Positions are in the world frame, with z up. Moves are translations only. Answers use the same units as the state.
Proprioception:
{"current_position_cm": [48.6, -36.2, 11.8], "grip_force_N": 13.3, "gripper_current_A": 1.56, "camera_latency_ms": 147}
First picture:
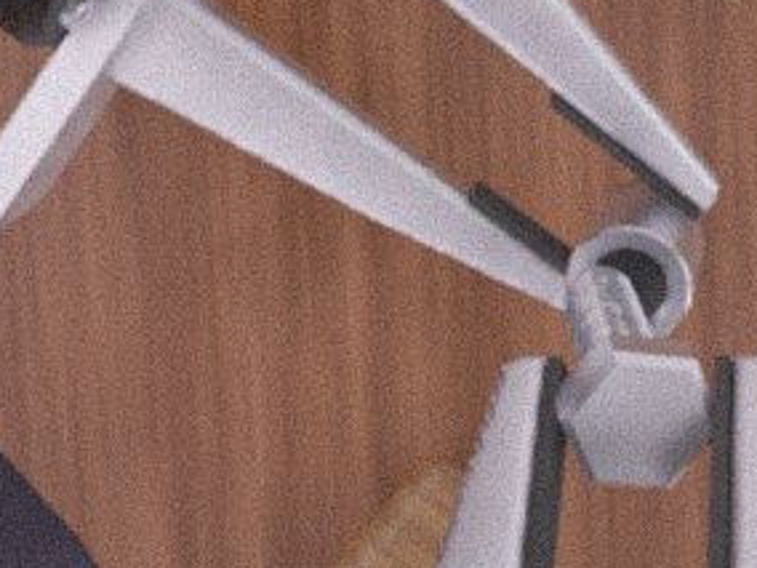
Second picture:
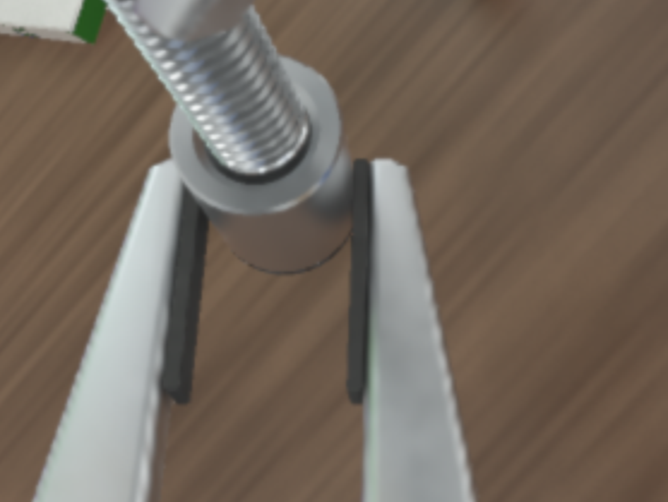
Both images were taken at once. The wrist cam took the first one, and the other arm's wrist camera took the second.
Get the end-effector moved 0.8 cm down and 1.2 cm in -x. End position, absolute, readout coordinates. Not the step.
[47.4, -36.2, 11.0]
